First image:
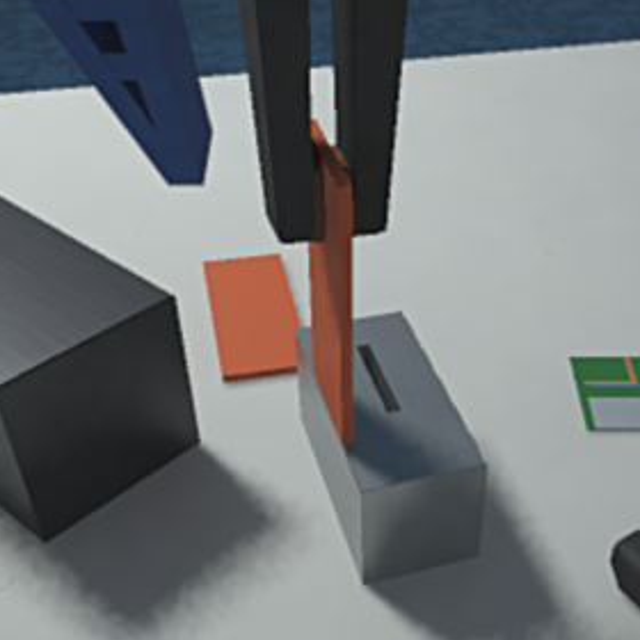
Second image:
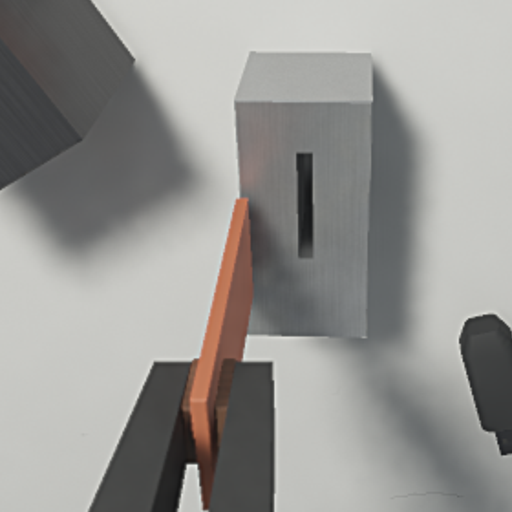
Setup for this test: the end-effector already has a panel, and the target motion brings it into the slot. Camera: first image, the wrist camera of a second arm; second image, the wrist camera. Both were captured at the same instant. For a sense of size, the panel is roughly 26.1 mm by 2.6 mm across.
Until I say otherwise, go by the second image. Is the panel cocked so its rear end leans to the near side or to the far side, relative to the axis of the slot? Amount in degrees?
far side, 2°
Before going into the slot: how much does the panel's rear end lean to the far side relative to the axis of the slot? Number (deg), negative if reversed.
2
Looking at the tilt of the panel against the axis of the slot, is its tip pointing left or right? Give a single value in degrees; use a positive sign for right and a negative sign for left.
-1
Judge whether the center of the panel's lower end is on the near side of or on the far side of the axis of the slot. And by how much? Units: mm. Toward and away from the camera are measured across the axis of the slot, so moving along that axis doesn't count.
far side, 11.8 mm
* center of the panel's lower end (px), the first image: (332, 405)
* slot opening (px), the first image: (377, 377)
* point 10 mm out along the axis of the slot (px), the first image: (377, 343)
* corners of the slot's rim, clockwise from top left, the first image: (355, 346), (368, 343), (401, 410), (387, 413)
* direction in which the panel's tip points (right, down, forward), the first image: [-0.06, 0.73, 0.68]
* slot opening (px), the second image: (305, 207)
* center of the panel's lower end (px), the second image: (245, 247)
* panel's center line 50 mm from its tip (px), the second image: (215, 402)
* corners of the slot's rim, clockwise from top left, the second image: (296, 152), (312, 152), (313, 258), (298, 258)
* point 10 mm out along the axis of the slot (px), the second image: (302, 229)
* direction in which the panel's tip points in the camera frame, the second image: [0.03, -0.53, 0.85]
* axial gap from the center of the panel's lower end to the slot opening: 2.1 mm
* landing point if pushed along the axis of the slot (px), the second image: (246, 242)
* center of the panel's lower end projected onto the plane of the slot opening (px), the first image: (332, 412)
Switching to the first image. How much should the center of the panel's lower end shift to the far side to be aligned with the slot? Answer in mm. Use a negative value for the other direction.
12.7
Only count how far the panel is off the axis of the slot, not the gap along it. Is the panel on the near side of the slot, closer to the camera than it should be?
Yes
